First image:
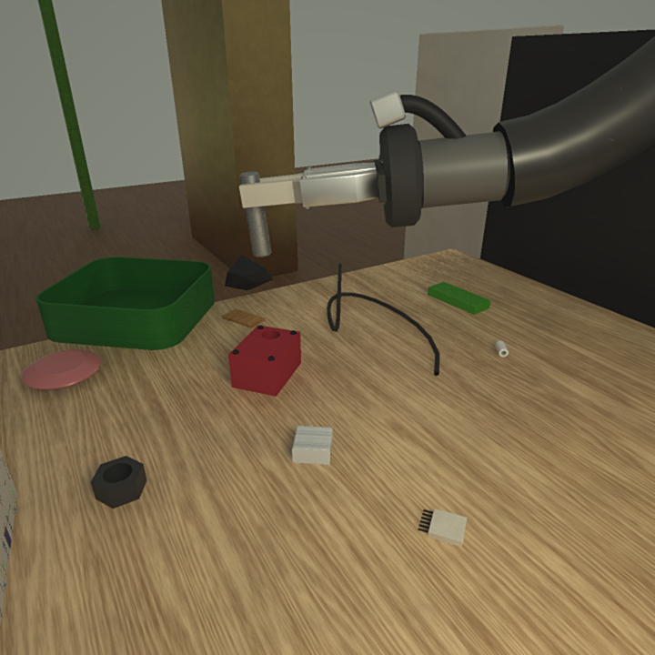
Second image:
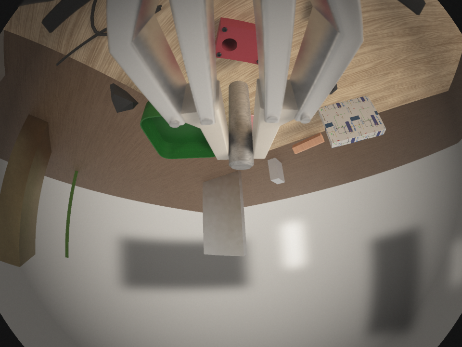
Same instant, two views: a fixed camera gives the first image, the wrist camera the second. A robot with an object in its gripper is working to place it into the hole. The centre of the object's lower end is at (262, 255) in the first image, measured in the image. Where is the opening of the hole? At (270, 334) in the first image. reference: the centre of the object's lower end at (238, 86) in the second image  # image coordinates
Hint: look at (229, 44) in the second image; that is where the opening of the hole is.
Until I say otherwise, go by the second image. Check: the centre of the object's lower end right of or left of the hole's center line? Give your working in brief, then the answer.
Tip at (238, 86), hole at (229, 44)
Gap along the axis ≈ 86.0 mm
Pushed straight in, it lands at (232, 46)
Its miss has a component of 2.9 px right
Scale that way ≈ 0.82 px/mm
Offset = 2.9 / 0.82 = 3.5 mm
Answer: right
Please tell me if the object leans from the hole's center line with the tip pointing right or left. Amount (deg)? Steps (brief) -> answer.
Tip at (238, 86)
50 mm back along its center line: (240, 135)
If it were straight, that would be at (243, 130)
The difference has a component of 3.8 px left
At about 1.39 px/mm, that's 3.8 / 1.39 = 2.7 mm
Its tail end leans asin(2.7 / 50) = 3° that way, so its tip points right
Answer: 3 deg right
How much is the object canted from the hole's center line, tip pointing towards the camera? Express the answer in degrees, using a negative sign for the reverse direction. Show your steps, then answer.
Tip at (238, 86)
50 mm back along its center line: (240, 135)
If it were straight, that would be at (243, 130)
The difference has a component of 4.3 px away from the camera
At about 0.8 px/mm, that's 4.3 / 0.8 = 5.4 mm
Its tail end leans asin(5.4 / 50) = 6° that way, so its tip points towards the camera
Answer: 6
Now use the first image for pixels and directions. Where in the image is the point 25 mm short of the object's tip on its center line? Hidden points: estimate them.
(258, 228)
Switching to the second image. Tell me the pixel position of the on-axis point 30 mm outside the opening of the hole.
(230, 55)
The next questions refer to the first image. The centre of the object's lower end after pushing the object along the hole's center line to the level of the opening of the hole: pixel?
(267, 336)
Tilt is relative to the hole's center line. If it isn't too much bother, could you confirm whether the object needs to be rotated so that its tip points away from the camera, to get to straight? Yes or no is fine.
Yes
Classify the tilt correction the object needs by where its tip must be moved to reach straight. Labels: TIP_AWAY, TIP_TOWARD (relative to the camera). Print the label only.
TIP_AWAY
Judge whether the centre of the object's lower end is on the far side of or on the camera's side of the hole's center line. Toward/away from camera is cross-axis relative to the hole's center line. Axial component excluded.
camera's side
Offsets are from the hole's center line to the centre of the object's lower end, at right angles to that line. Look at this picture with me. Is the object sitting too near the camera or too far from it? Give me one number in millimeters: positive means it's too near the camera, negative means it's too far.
+3.2 mm
